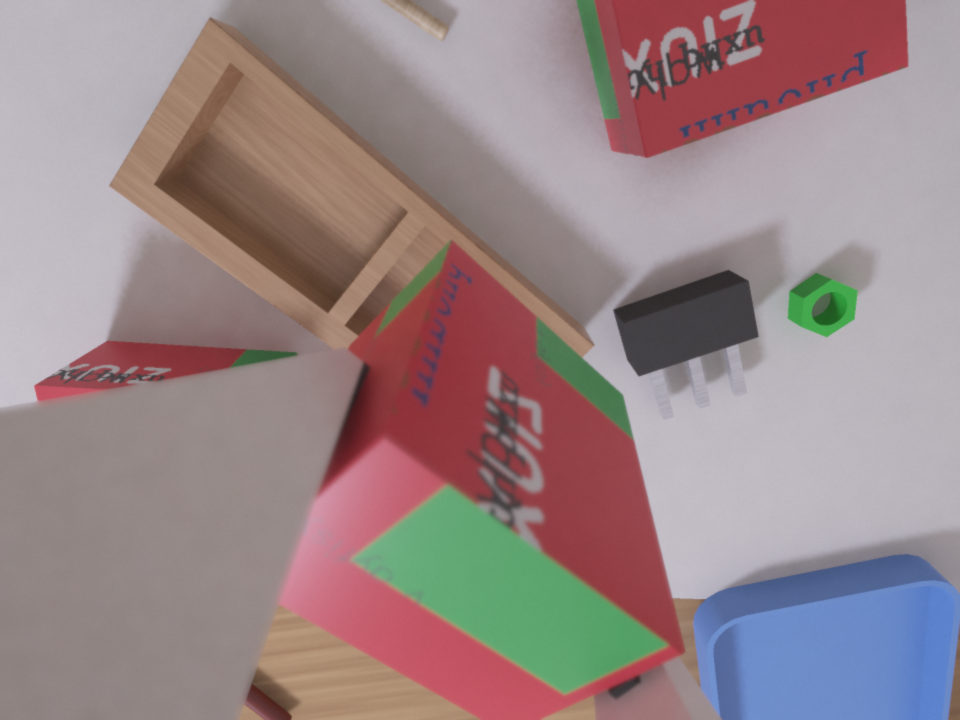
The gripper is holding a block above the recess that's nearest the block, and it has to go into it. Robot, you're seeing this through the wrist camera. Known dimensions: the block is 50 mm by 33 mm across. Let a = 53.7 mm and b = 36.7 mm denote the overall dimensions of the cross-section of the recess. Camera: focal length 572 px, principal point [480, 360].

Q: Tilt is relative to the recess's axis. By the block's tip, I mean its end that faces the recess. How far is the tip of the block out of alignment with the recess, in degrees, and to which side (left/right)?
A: 6.1 degrees, right
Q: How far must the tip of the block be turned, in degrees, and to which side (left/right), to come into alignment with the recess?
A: 6.1 degrees, left
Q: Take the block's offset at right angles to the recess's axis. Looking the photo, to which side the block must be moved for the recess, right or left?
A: Left
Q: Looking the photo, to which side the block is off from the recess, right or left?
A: Right
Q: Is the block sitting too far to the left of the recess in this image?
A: No
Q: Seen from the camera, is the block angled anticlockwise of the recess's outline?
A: No
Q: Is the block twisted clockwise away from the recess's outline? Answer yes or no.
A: Yes
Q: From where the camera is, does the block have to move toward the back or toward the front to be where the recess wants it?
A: back
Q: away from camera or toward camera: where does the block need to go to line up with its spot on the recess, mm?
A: away from camera, 7.4 mm
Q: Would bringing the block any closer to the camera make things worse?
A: Yes
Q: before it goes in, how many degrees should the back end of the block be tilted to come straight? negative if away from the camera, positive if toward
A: +8.7°
